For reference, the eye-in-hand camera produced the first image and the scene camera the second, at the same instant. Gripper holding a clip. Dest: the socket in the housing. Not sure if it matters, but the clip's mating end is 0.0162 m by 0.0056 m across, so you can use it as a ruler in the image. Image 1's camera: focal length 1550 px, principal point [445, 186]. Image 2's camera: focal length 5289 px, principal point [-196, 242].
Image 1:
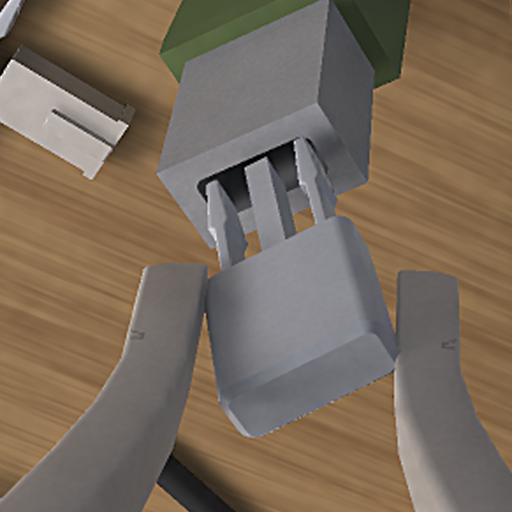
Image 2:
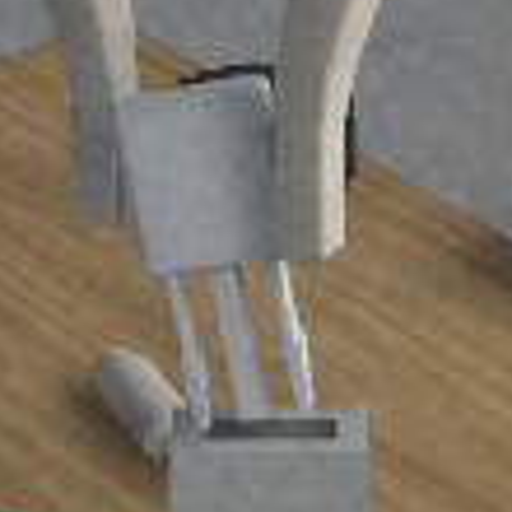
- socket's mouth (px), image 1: [262, 178]
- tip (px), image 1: [264, 175]
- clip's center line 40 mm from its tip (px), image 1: [308, 367]
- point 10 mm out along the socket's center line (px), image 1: [255, 220]
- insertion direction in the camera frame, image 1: [-0.01, -0.56, 0.83]
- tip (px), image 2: [256, 415]
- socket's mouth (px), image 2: [268, 429]
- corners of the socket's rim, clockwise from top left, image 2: [200, 418], [338, 418], [338, 440], [198, 439]
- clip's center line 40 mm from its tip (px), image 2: [192, 116]
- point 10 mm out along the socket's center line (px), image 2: [267, 356]
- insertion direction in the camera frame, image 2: [0.04, 0.93, 0.36]
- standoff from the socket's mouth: 3 mm
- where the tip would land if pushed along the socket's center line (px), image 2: [256, 434]
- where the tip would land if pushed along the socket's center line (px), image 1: [266, 164]
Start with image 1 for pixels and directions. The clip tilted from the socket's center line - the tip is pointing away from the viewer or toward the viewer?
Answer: away
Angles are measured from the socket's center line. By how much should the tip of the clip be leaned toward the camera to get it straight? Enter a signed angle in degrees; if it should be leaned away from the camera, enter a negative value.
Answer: 3°
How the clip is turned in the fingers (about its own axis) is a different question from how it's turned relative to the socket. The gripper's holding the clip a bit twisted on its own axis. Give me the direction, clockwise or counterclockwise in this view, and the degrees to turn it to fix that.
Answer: Clockwise, 26°
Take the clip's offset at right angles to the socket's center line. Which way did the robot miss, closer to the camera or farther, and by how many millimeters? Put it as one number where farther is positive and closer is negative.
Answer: -2 mm
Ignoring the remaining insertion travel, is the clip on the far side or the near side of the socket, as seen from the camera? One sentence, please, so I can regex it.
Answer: It is on the near side.
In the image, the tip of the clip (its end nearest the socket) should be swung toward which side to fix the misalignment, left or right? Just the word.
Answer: right
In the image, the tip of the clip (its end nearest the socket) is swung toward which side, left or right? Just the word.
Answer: left
